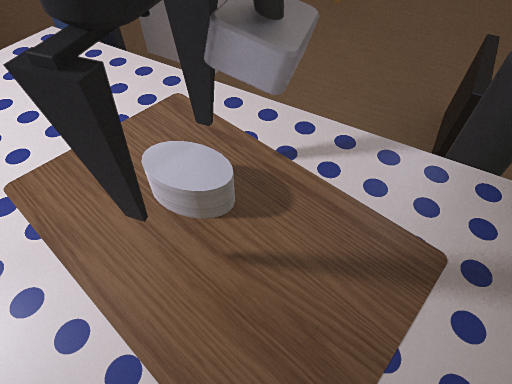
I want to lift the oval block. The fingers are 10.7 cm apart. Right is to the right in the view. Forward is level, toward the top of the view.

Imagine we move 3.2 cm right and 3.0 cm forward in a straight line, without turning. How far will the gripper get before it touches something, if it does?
All the way
